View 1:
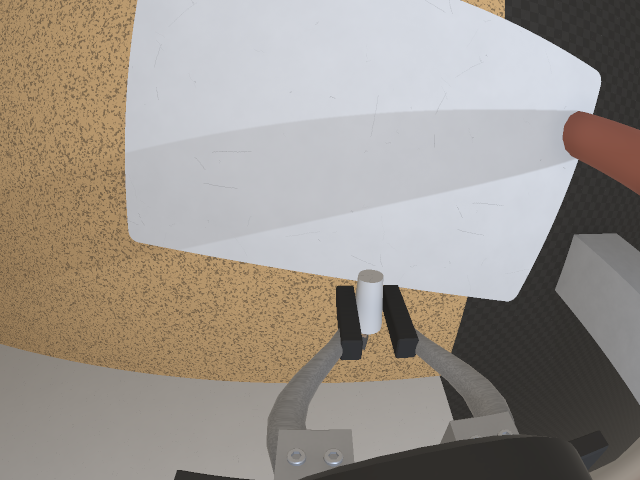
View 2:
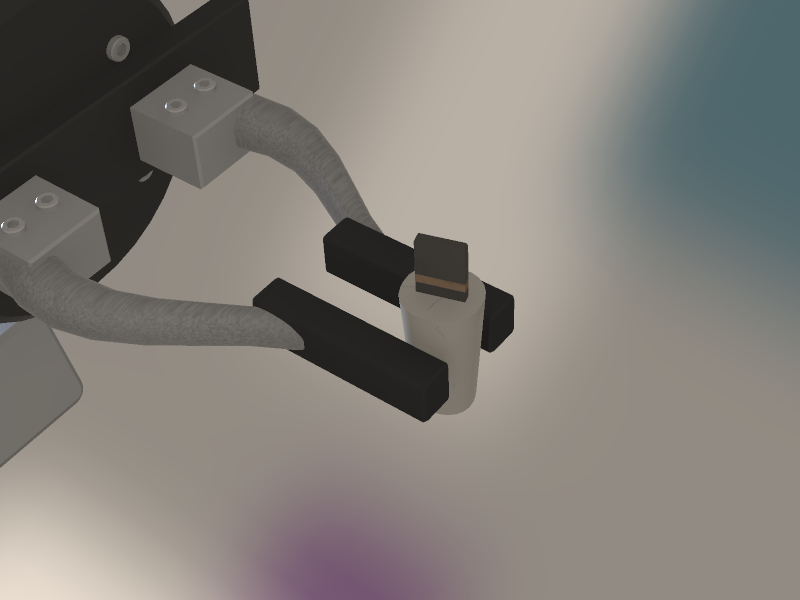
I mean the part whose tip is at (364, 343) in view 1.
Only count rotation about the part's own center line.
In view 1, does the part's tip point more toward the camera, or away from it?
Away
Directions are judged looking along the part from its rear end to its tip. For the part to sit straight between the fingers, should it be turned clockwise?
No
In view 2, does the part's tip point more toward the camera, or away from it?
Toward
